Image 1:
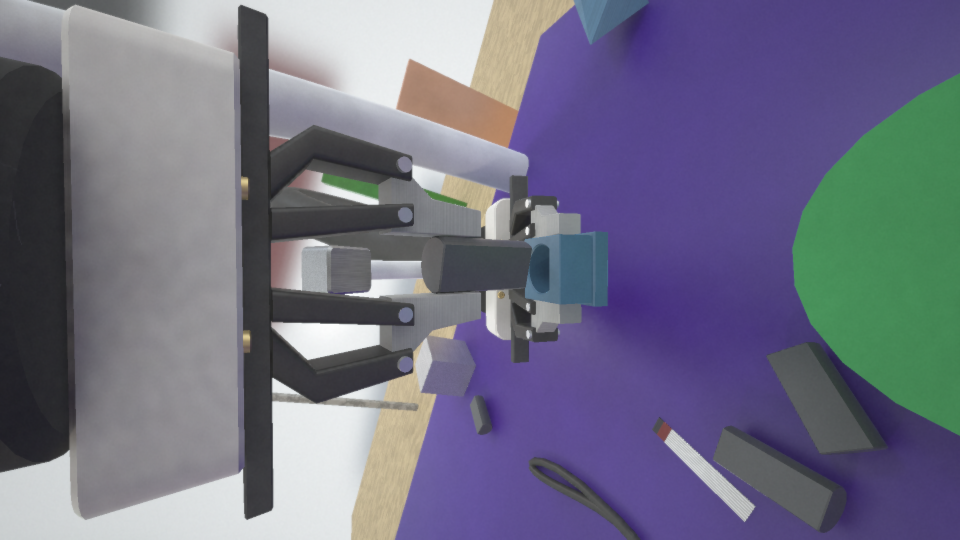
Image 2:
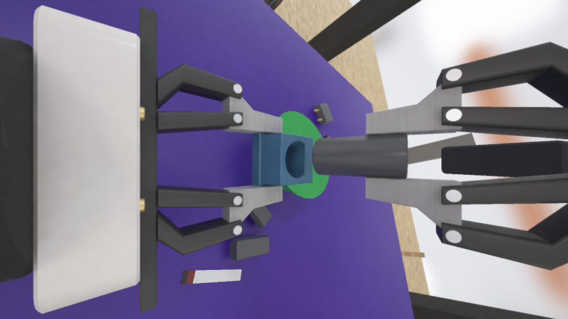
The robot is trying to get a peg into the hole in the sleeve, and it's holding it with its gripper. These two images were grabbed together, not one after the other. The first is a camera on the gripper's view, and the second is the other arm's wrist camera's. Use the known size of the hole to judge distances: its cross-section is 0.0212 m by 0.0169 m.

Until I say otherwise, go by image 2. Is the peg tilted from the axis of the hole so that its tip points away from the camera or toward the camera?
toward
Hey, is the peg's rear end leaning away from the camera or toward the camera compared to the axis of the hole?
away
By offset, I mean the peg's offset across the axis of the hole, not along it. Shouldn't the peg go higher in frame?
No
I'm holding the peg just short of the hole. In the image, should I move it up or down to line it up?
down
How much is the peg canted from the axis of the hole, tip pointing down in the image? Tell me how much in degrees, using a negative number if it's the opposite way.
0
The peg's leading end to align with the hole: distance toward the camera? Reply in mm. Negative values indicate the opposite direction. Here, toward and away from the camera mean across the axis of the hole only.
3.2
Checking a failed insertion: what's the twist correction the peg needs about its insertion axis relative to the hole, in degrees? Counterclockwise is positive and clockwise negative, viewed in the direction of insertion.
13°
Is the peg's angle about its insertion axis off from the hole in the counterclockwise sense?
No.
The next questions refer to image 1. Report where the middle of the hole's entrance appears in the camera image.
(540, 269)
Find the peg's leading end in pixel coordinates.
(520, 264)
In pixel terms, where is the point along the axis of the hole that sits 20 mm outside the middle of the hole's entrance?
(499, 269)
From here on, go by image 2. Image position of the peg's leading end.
(318, 156)
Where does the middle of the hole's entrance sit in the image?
(298, 159)
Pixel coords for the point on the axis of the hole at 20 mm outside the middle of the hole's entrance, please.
(328, 159)
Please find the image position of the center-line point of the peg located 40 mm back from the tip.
(404, 156)
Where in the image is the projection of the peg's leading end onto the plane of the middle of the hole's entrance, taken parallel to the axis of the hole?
(302, 156)
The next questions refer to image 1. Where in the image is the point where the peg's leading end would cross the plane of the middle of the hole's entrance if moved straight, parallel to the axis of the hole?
(544, 264)
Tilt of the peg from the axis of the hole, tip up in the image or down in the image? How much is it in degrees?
0 deg
